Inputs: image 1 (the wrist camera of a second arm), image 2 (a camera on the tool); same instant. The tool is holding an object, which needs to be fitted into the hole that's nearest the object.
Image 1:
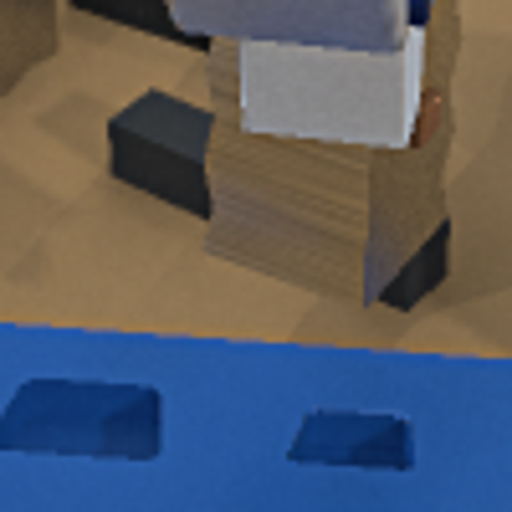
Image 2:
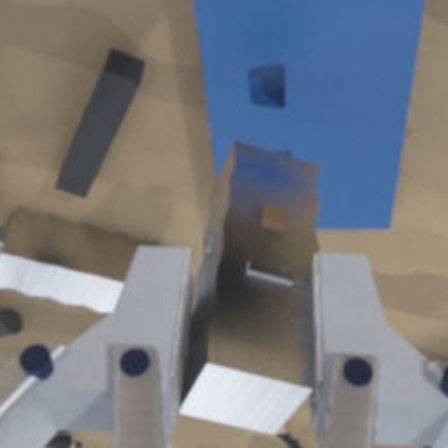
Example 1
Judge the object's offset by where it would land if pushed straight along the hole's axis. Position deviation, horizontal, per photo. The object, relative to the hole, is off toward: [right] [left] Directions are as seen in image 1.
Left

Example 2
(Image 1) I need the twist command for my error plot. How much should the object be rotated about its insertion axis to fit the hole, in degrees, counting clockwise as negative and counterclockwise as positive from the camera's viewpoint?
22°
